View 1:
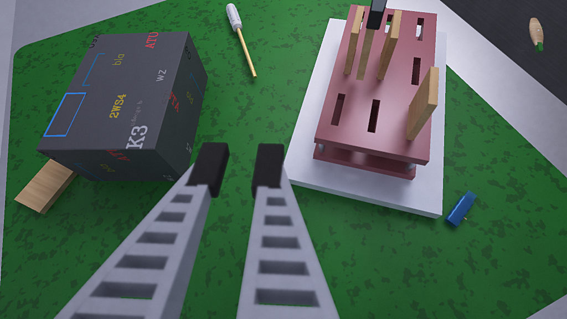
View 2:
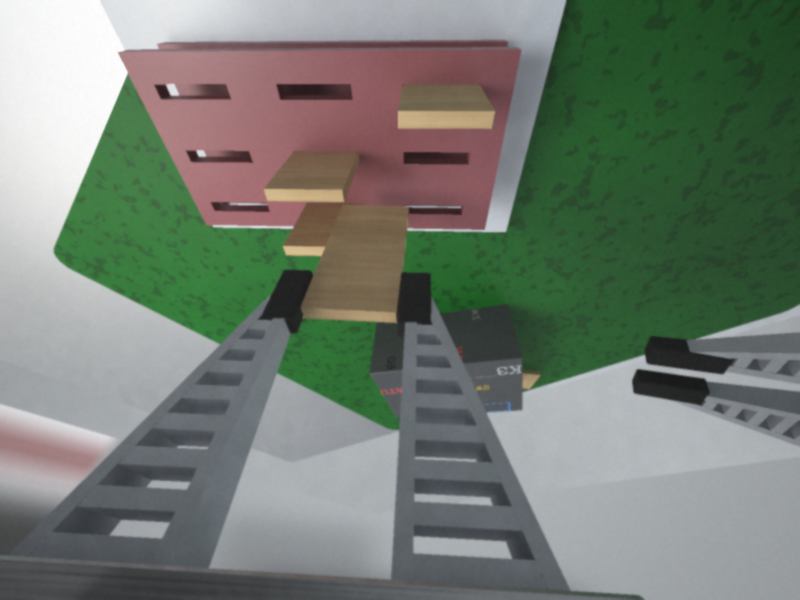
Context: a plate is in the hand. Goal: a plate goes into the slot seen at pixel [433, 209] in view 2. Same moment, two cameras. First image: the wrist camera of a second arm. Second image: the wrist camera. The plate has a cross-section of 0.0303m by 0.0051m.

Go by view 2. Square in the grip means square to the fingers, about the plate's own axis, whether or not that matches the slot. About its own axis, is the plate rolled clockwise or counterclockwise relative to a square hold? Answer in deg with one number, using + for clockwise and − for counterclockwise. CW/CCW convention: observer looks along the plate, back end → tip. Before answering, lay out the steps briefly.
Across its tip, its midline runs from (343, 209) to (408, 211)
Square in the fingers, that would run from (343, 209) to (408, 211)
So it's rolled about 0°
Answer: 0
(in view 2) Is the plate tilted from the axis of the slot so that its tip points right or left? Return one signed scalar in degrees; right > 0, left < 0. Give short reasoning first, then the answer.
Tip at (375, 210)
50 mm back along its center line: (356, 286)
If it were straight, that would be at (360, 283)
The difference has a component of 3.8 px left
At about 2.9 px/mm, that's 3.8 / 2.9 = 1.3 mm
Its back end leans asin(1.3 / 50) = 1° that way, so its tip points right
Answer: 1
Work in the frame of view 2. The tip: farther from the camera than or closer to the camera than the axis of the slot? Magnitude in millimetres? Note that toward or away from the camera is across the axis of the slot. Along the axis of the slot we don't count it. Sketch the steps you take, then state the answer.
View 2: tip at (375, 210), slot at (433, 209)
View 1: tip at (362, 65), slot at (338, 109)
Let g be the gap along the axis, d the offset away from view 2's camera, and s the offset to the right in view 2
s ≈ -27.9 mm
In view 2 it looks -1.7 mm out along the axis: 0.49 g + 0.86 d + 0.15 s = -1.7
In view 1 it looks 33.2 mm out along the axis: 0.63 g + 0.09 d - 0.77 s = 33.2
Solving: g = 19.8 mm, d = -8.4 mm
Answer: Closer, 8.4 mm
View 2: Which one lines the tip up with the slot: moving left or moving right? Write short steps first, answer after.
Tip at (375, 210), slot at (433, 209)
Gap along the axis ≈ 19.6 mm
Pushed straight in, it lands at (380, 190)
Its miss has a component of 54.2 px left
Scale that way ≈ 1.94 px/mm
Offset = 54.2 / 1.94 = 27.9 mm
Answer: Right
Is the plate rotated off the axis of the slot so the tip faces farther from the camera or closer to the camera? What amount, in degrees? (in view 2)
Closer, 1°
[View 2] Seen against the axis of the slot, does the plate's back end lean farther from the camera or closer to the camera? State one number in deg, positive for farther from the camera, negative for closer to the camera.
1
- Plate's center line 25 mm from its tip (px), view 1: (369, 34)
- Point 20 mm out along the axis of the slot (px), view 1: (341, 90)
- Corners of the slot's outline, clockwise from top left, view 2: (403, 204), (463, 205), (461, 214), (403, 214)
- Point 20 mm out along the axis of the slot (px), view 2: (434, 230)
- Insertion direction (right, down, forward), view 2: [0.05, -0.70, 0.72]
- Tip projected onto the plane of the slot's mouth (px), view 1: (357, 84)
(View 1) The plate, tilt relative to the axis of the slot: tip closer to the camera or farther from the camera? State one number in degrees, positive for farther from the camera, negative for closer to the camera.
-2
